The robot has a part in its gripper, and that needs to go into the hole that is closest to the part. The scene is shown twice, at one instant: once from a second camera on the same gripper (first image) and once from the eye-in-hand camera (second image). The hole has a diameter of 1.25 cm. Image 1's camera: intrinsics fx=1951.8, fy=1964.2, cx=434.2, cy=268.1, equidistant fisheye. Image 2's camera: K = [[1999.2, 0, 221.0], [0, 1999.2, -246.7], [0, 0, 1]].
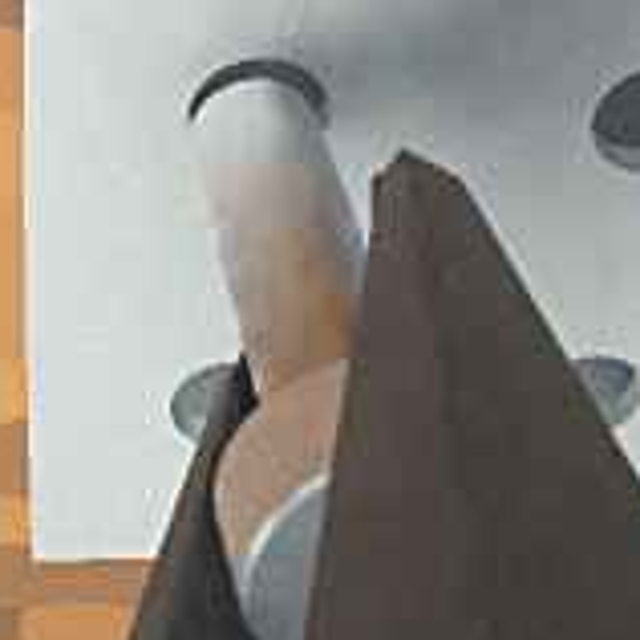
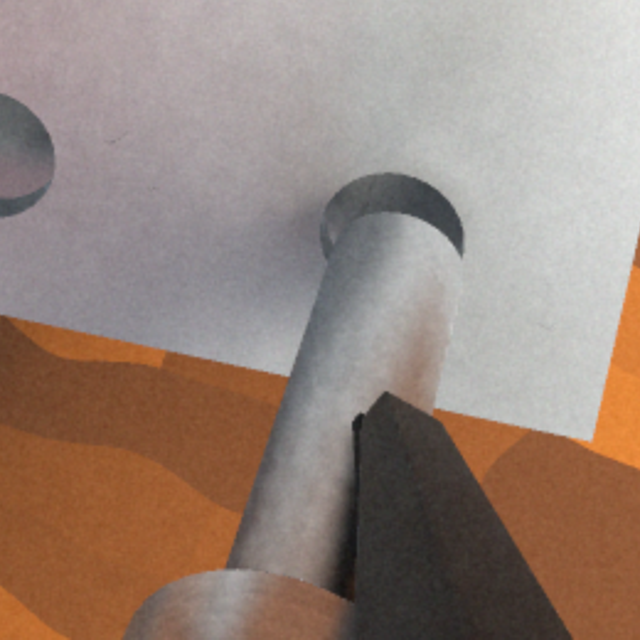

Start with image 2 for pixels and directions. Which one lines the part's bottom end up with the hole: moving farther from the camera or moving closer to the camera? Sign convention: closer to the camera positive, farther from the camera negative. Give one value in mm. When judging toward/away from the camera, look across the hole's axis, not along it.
+0.5
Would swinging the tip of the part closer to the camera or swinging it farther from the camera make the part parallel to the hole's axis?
farther
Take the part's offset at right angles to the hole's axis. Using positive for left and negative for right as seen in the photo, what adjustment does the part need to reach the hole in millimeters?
+0.9 mm
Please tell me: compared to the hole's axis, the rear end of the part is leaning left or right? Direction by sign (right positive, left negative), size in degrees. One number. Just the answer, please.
-5
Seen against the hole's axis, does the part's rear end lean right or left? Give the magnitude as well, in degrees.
5° left
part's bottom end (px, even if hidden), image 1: (251, 134)
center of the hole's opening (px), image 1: (259, 116)
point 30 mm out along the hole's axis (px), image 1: (294, 366)
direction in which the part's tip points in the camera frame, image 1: [-0.25, -0.56, 0.79]
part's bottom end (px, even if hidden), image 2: (398, 263)
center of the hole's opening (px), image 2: (391, 238)
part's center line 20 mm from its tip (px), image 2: (351, 427)
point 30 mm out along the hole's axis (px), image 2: (357, 451)
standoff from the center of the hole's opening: 3.1 mm
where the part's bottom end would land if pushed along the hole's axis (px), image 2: (401, 244)
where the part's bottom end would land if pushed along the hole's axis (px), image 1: (248, 112)
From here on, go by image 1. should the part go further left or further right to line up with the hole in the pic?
further right
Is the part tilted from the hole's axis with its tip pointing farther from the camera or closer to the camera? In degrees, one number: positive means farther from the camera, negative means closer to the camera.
+7
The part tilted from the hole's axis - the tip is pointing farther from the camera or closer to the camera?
farther
